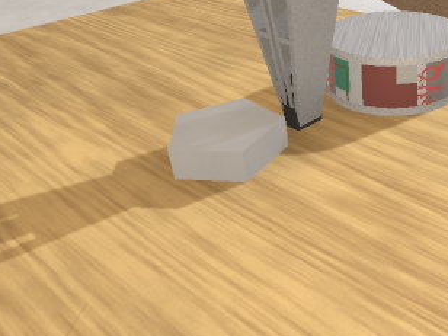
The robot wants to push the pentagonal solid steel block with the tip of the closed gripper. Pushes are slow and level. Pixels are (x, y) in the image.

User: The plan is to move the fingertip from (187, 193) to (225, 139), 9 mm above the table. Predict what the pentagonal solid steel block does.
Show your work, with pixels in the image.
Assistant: In the image, it goes mostly up.
The center of mass is at (226, 139).
The push's line passes through the center of mass.
Pushing up, through the center of mass, slides it with almost no turn.
Answer: It slides along with almost no turn.
